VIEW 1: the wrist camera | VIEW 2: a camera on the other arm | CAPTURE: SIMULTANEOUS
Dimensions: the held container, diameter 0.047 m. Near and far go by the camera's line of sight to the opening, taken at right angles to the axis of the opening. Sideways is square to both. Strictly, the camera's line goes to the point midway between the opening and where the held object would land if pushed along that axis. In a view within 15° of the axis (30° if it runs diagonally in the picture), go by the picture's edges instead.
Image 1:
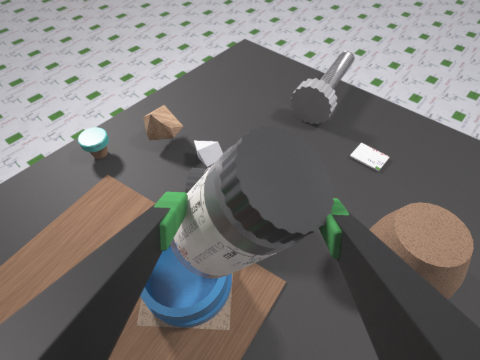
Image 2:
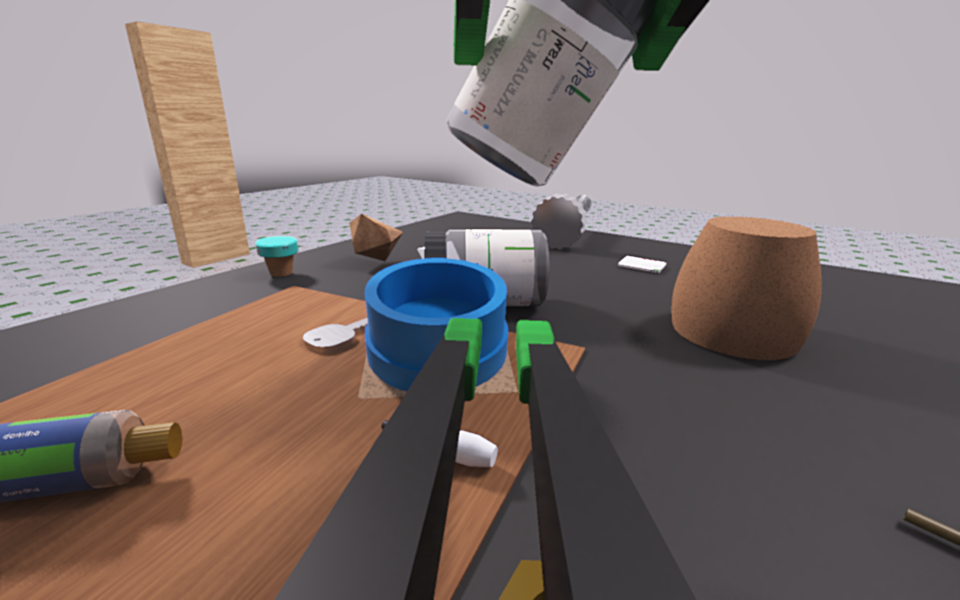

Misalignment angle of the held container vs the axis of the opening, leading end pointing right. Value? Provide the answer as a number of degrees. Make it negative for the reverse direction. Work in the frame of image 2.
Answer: -29
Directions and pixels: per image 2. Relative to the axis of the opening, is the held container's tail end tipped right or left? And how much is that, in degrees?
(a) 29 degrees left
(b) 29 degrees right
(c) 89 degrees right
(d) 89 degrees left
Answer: b
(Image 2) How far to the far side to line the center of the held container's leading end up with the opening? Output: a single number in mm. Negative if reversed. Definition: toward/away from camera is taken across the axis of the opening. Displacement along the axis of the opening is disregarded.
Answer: -4
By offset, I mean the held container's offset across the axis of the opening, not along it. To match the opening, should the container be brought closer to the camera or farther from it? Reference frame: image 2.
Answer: Closer
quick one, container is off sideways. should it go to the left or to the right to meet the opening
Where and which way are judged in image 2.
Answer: to the left
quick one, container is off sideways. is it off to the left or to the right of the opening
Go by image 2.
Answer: to the right
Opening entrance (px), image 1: (181, 267)
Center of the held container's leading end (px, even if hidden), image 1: (208, 234)
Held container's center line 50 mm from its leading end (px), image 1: (256, 199)
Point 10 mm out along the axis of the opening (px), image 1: (178, 263)
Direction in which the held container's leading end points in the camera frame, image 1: [-0.47, 0.43, 0.77]
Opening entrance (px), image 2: (436, 287)
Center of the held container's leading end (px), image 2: (494, 156)
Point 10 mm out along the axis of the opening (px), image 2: (436, 267)
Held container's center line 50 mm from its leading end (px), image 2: (568, 33)
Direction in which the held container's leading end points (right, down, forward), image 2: [-0.51, 0.76, 0.39]
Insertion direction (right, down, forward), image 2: [-0.03, 0.87, 0.49]
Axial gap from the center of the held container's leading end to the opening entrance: 58 mm
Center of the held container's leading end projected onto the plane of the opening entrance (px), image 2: (489, 284)
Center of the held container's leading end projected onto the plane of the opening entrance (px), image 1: (216, 266)
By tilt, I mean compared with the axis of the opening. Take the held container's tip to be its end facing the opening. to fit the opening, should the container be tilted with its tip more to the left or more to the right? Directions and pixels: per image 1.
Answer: right
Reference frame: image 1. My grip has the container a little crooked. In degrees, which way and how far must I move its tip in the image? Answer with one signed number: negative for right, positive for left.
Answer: -26°
